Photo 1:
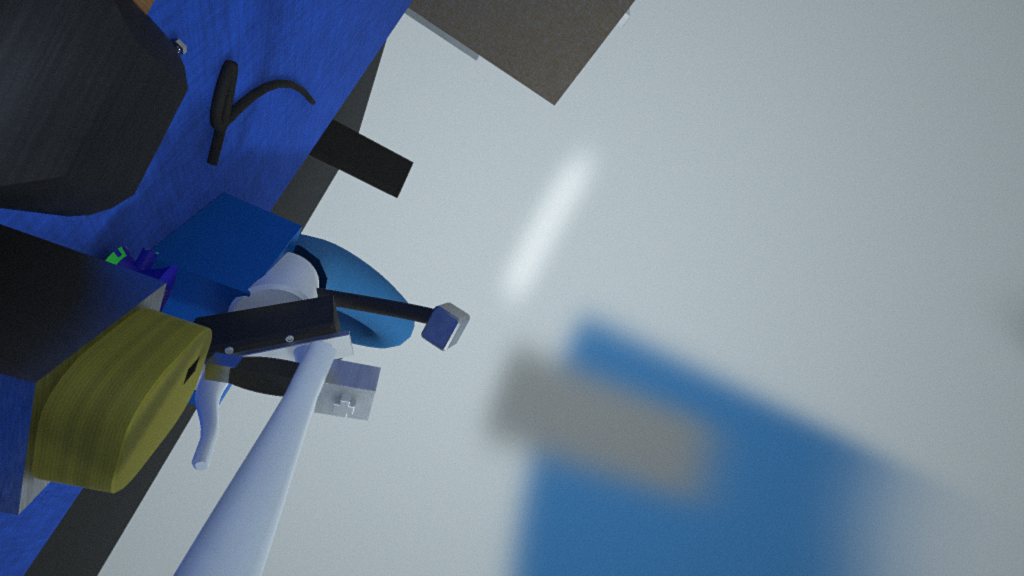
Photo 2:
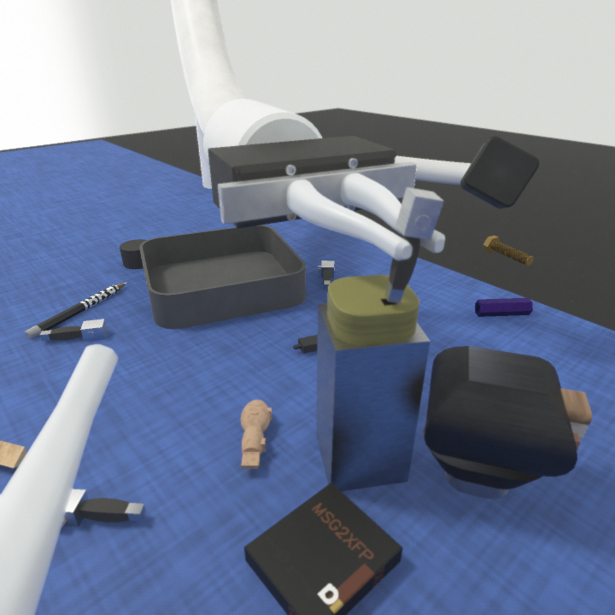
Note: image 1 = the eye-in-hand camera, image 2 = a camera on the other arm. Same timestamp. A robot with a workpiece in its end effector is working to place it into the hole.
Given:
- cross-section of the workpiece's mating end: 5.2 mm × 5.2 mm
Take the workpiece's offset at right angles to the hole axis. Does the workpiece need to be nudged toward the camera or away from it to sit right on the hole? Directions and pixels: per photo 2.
Away from it
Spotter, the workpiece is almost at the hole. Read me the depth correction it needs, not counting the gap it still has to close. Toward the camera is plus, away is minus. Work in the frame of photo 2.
-2.7 mm
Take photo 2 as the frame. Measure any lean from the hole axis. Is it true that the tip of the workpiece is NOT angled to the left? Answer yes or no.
no
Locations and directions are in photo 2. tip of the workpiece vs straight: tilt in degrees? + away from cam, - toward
-4°
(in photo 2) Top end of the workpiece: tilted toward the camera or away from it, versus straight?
Away
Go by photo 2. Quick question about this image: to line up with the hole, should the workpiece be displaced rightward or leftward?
It should be displaced leftward.
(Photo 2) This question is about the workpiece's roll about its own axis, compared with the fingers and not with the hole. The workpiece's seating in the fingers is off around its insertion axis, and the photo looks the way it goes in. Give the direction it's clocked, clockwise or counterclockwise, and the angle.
clockwise, 20°
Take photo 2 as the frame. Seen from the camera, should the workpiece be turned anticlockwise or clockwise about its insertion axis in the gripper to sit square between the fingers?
Anticlockwise
